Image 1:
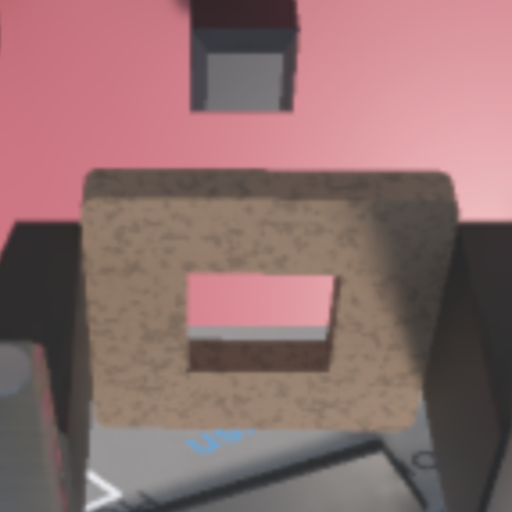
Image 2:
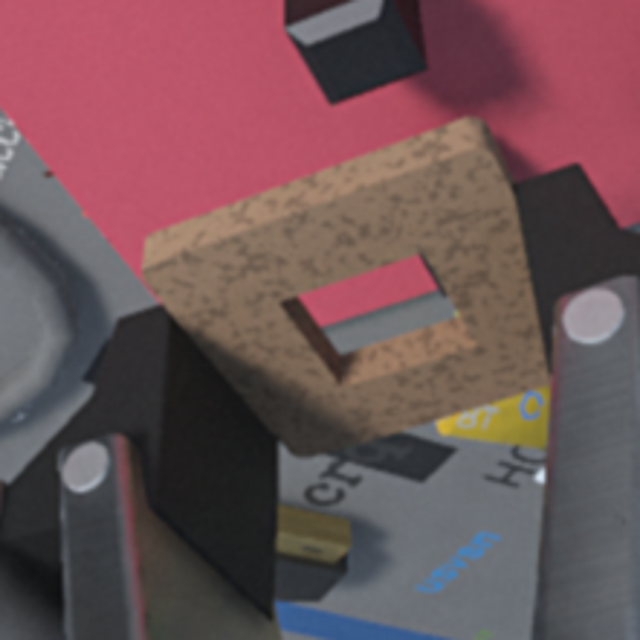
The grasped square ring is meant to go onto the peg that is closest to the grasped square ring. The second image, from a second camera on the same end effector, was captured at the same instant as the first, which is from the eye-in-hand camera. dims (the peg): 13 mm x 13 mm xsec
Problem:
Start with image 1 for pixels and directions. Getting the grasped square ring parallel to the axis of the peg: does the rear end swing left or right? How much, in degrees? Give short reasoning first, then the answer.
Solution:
Leading end at (259, 292)
10 mm back along its center line: (264, 371)
If it were straight, that would be at (265, 372)
The difference has a component of 1.2 px left
At about 10.67 px/mm, that's 1.2 / 10.67 = 0.1 mm
Its rear end leans asin(0.1 / 10) = 1° that way, so its leading end points right
Answer: 1° right

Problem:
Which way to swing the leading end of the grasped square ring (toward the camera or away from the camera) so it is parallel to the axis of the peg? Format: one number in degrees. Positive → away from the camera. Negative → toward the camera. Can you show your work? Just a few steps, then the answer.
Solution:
If it were straight, the grasped square ring would be seen about 48° from end-on
It's seen about 48° from end-on
Its rear end leans 48 - 48 = 0°
Answer: 0

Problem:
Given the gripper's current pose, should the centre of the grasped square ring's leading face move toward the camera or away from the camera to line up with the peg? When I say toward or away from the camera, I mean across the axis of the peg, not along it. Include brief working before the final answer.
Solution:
Image 1: leading end at (259, 292), peg at (244, 82)
Image 2: leading end at (377, 290), peg at (357, 59)
Let g be the gap along the axis, d the offset away from image 1's camera, and s the offset to the right in image 1
s ≈ 0.1 mm
In image 1 it looks 21.0 mm out along the axis: 0.62 g + 0.78 d = 21.0
In image 2 it looks 22.3 mm out along the axis: 0.6 g - 0.72 d + 0.36 s = 22.3
Solving: g = 35.5 mm, d = -1.3 mm
Answer: Away
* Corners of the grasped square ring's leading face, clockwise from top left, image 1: (82, 165), (455, 168), (407, 398), (98, 395)
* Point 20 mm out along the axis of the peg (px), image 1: (251, 196)
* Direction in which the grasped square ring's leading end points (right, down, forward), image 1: [0.01, -0.67, 0.74]
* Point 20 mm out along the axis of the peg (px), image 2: (365, 174)
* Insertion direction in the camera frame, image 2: [0.00, -0.68, 0.73]
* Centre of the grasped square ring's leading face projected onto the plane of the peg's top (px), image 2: (362, 68)
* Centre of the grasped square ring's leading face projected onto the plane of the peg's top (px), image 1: (244, 73)

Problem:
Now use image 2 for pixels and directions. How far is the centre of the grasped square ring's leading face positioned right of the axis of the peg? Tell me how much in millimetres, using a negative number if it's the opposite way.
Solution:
0.5

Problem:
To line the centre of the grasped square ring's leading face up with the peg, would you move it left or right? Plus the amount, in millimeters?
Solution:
0.5 mm left
